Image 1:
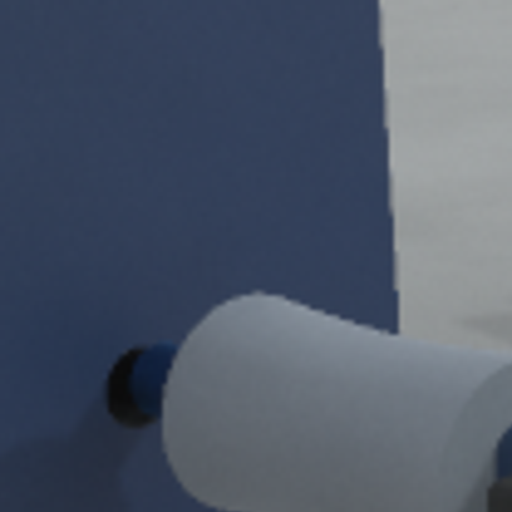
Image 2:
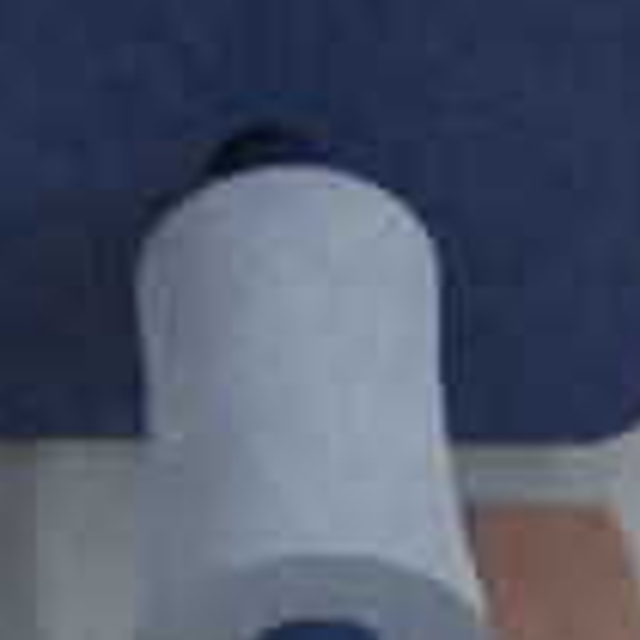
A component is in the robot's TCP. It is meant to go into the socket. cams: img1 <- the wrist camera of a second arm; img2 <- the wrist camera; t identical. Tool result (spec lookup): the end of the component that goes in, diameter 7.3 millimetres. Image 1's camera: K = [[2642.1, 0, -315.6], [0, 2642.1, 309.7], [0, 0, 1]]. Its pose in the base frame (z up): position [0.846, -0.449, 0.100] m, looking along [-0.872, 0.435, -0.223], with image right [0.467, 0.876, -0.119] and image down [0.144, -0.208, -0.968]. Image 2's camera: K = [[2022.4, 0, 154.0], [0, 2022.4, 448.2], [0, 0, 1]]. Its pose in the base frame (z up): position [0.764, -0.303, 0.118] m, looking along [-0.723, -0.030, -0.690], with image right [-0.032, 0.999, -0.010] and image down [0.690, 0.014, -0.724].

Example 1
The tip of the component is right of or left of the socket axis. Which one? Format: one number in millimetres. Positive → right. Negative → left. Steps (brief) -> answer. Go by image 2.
Tip at (278, 174), socket at (264, 170)
Gap along the axis ≈ 1.9 mm
Pushed straight in, it lands at (278, 159)
Its miss has a component of 13.7 px right
Scale that way ≈ 13.64 px/mm
Offset = 13.7 / 13.64 = 1.0 mm
Final answer: 1.0
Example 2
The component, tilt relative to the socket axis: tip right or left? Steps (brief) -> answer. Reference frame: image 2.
Tip at (278, 174)
30 mm back along its center line: (299, 468)
If it were straight, that would be at (283, 461)
The difference has a component of 16.0 px right
At about 16.18 px/mm, that's 16.0 / 16.18 = 1.0 mm
Its tail end leans asin(1.0 / 30) = 2° that way, so its tip points left
Final answer: left
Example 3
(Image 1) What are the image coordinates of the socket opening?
(139, 387)
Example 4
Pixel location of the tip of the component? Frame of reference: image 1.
(158, 378)
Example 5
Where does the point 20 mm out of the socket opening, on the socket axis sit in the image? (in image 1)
(274, 425)
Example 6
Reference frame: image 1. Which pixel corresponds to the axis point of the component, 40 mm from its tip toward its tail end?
(466, 462)
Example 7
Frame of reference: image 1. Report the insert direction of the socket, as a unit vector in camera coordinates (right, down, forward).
[-0.47, -0.14, 0.87]
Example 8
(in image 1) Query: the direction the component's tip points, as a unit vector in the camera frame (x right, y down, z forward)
[-0.50, -0.15, 0.85]
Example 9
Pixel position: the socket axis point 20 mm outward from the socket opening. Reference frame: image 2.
(266, 348)
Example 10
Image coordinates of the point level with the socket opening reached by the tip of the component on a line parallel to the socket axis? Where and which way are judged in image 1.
(146, 375)
